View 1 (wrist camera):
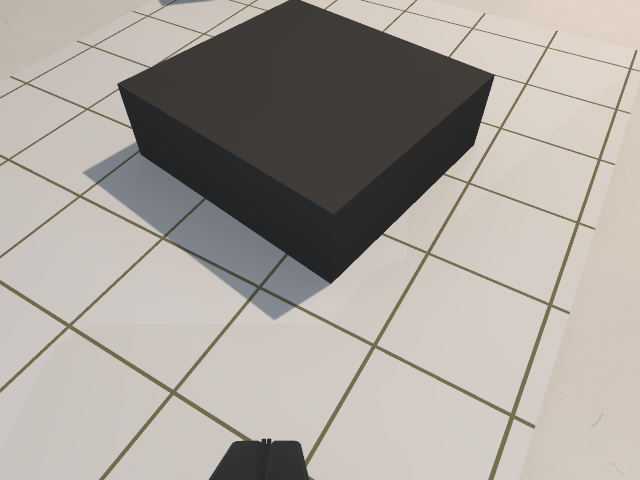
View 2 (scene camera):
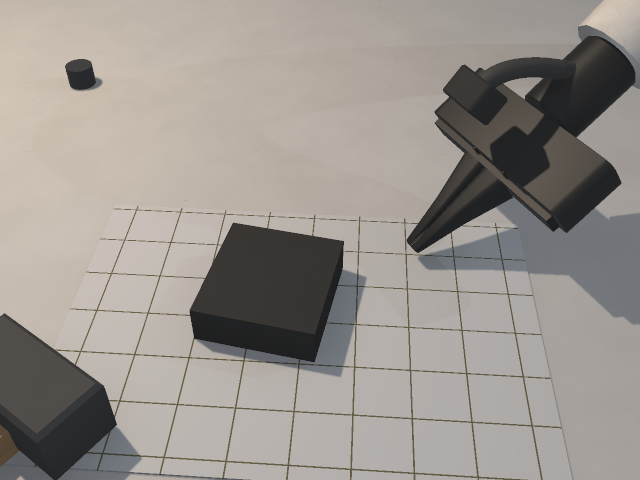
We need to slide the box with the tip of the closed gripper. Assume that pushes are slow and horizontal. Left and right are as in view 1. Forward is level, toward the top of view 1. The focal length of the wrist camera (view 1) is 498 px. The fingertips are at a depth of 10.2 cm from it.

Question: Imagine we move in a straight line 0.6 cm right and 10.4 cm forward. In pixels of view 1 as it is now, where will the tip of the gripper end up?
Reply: (305, 137)

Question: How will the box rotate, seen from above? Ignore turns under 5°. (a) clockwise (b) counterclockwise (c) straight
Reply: b
